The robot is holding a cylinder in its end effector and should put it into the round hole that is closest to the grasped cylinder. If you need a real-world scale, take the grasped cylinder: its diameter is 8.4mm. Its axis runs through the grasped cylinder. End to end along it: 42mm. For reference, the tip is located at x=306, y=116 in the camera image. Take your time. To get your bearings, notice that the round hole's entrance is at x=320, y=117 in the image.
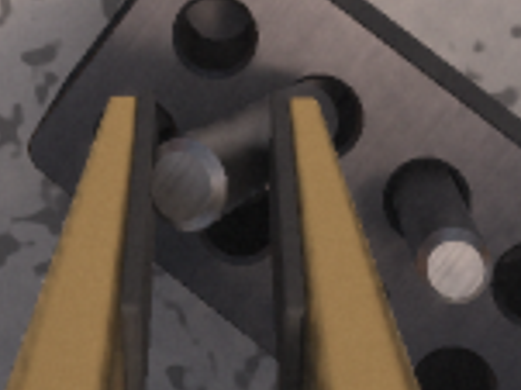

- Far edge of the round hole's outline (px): x=327, y=154
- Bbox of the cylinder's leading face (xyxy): [282, 91, 331, 142]
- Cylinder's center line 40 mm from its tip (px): x=189, y=181
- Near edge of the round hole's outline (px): x=313, y=80
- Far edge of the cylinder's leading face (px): x=310, y=142
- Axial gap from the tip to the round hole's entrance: 5.9 mm
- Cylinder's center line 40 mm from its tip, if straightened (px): x=326, y=235
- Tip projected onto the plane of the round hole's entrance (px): x=304, y=104
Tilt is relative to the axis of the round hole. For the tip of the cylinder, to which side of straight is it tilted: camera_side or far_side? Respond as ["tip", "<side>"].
["tip", "far_side"]
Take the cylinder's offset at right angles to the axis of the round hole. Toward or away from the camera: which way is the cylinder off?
Toward the camera
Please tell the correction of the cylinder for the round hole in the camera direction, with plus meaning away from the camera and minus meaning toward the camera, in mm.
+2.0 mm
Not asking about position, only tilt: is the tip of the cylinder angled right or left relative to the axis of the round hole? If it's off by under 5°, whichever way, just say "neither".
Right
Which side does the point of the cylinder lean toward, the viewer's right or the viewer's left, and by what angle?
The viewer's right, 17.4°
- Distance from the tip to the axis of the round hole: 2.6 mm
